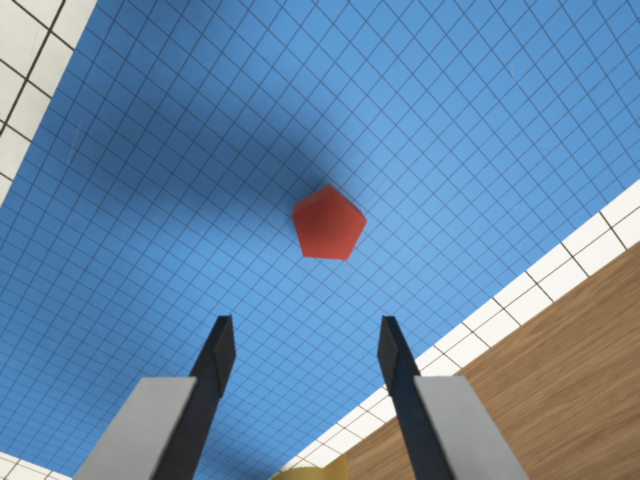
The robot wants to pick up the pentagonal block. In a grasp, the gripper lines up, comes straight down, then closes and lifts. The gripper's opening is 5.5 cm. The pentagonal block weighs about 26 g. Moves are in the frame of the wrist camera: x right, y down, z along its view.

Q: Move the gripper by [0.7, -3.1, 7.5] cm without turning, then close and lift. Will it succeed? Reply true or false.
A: true
